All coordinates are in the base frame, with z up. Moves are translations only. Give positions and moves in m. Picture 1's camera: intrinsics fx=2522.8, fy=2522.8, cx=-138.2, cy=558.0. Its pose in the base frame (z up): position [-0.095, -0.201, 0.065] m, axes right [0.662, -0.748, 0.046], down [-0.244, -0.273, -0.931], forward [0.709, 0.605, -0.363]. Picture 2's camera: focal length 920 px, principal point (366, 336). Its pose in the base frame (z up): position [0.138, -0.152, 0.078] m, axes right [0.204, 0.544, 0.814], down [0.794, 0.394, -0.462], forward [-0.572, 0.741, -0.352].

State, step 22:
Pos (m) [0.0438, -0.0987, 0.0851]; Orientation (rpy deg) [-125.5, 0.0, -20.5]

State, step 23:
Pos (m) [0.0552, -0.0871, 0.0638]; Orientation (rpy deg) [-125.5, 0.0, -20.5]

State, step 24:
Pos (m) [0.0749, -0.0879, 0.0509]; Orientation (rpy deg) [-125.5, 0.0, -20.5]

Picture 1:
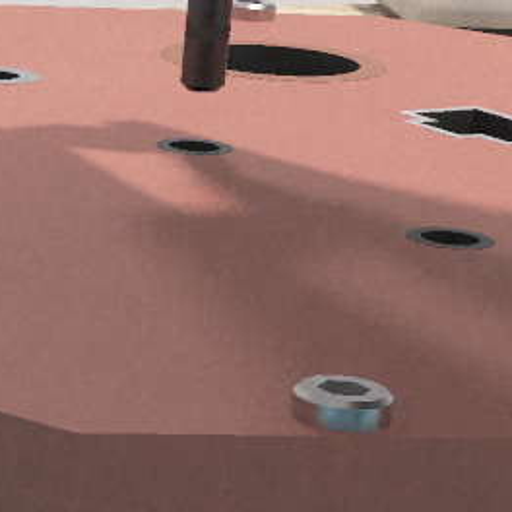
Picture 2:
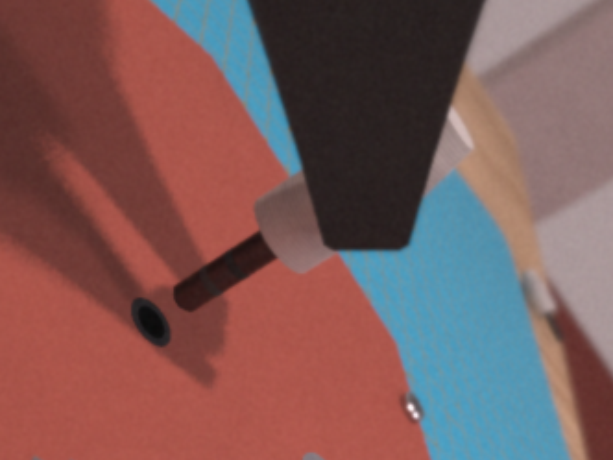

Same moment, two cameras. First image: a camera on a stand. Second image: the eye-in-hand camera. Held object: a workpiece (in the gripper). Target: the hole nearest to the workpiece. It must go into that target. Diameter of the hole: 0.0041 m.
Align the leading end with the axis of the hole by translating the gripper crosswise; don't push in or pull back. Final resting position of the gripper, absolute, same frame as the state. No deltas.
[0.0750, -0.0877, 0.0509]

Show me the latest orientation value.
[-125.5, 0.0, -20.5]

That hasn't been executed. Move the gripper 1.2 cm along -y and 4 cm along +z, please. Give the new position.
[0.0749, -0.0999, 0.0909]
